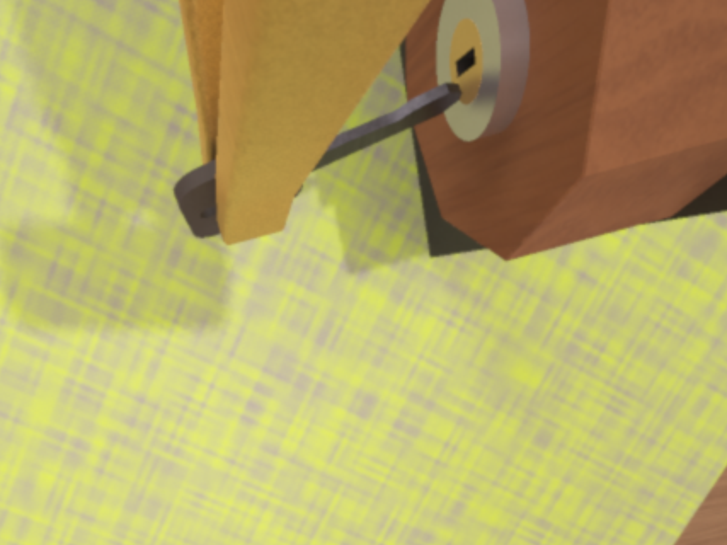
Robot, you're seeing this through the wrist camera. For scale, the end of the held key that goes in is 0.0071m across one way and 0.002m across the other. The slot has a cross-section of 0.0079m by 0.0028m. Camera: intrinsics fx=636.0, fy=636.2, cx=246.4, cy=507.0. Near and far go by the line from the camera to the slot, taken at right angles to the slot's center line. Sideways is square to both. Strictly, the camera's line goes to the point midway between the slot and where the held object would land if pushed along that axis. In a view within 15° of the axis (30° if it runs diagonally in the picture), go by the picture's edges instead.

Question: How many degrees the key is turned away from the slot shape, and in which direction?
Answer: 18° counterclockwise
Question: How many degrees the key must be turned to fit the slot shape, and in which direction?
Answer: 18° clockwise
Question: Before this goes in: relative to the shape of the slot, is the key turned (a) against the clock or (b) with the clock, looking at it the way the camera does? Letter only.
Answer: a
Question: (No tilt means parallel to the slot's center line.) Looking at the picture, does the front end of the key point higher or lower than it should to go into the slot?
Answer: higher
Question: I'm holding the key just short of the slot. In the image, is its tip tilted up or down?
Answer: Up
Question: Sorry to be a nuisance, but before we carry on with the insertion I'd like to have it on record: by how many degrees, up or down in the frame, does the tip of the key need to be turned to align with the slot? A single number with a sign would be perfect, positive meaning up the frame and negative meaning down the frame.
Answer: -9°
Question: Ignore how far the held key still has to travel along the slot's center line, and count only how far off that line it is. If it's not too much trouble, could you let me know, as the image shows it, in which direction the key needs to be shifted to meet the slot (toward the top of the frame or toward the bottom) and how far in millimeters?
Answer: Toward the top of the frame, 4.2 mm
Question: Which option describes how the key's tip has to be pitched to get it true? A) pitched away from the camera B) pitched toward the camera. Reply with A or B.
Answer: A
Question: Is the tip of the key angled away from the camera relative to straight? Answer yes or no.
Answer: no
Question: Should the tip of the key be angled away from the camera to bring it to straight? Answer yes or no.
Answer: yes
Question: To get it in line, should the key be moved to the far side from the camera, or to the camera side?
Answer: To the camera side, 2.4 mm.
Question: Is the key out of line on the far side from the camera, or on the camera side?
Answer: On the far side from the camera, 2.4 mm.
